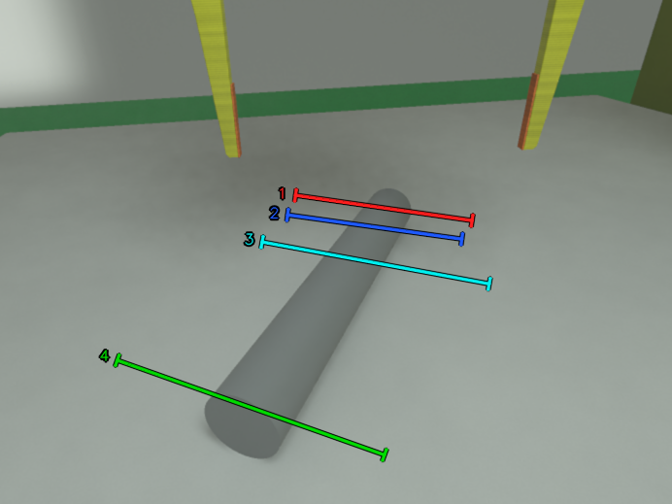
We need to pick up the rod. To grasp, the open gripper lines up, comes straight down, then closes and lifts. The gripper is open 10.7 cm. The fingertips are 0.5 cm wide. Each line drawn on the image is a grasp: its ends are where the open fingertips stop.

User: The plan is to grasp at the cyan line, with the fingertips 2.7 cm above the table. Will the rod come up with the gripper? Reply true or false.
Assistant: false
